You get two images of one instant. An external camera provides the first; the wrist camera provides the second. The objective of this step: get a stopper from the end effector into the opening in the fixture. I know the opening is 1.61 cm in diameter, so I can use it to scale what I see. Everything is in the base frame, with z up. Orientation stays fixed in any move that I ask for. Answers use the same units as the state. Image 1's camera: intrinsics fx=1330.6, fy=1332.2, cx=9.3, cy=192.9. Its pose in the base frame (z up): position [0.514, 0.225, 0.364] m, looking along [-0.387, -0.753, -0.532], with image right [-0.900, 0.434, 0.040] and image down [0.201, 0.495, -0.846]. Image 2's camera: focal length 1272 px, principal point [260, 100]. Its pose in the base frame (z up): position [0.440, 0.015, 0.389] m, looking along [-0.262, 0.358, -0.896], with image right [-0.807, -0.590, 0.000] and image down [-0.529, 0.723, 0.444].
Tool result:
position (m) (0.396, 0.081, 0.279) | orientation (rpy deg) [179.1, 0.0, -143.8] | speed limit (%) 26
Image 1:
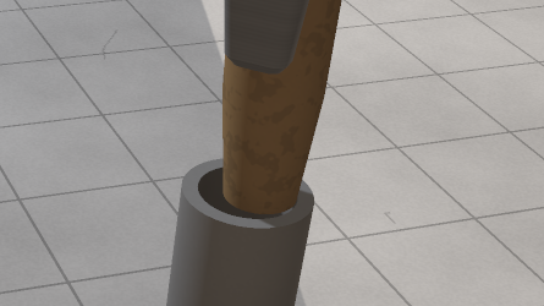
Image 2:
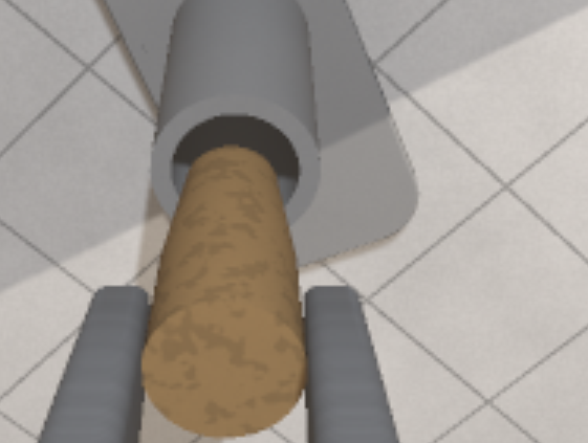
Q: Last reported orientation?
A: [179.1, 0.0, -143.8]
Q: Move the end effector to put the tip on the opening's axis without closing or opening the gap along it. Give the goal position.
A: (0.397, 0.079, 0.279)
